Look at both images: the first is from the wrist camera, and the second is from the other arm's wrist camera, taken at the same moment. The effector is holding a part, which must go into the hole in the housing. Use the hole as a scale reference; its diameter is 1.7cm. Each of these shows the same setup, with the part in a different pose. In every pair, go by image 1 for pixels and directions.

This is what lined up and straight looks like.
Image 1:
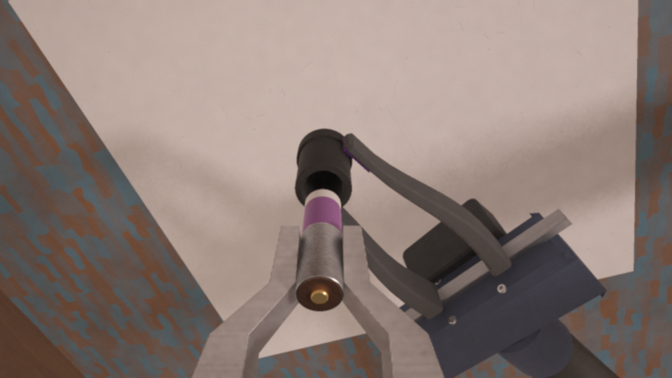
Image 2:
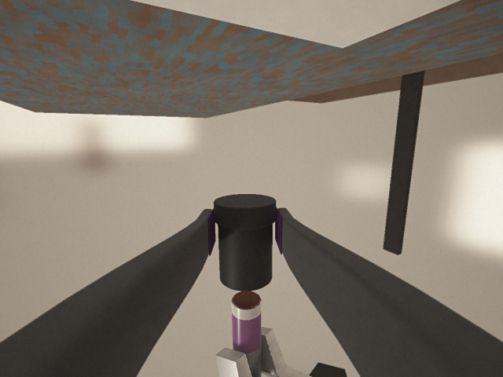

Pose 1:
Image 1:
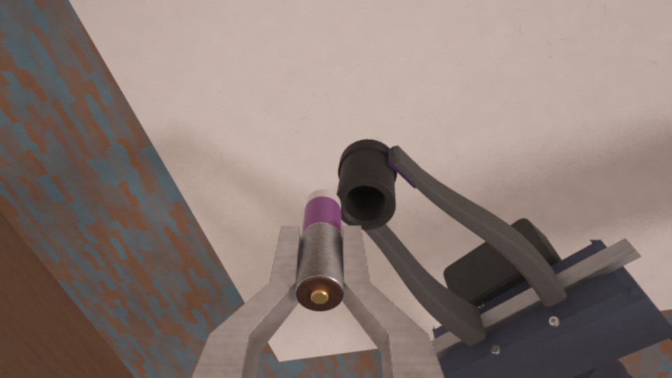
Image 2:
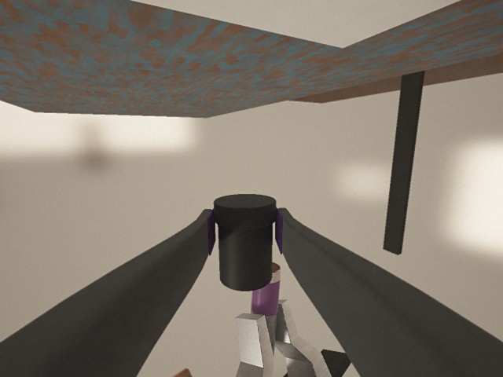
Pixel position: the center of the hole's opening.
(365, 205)

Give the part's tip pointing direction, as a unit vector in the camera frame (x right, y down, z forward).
[-0.01, -0.49, 0.87]

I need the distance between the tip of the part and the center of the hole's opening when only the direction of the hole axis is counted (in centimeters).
0.17 cm

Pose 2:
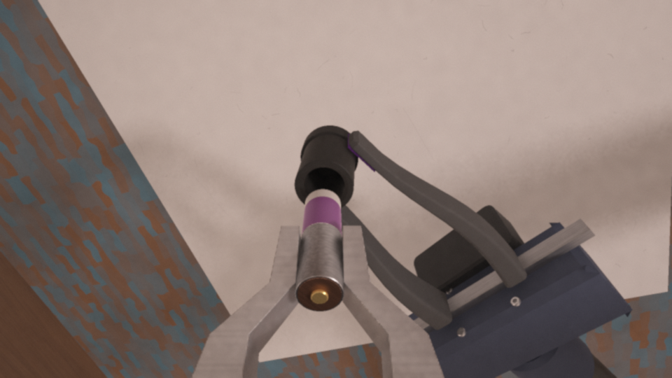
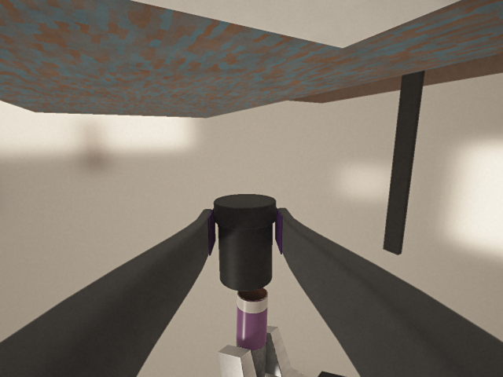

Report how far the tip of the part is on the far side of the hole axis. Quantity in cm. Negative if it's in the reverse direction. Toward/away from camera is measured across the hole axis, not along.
+0.42

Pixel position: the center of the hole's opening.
(323, 187)

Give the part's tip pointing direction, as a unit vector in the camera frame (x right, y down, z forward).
[-0.01, -0.49, 0.87]

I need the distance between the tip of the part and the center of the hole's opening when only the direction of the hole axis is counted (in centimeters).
0.63 cm
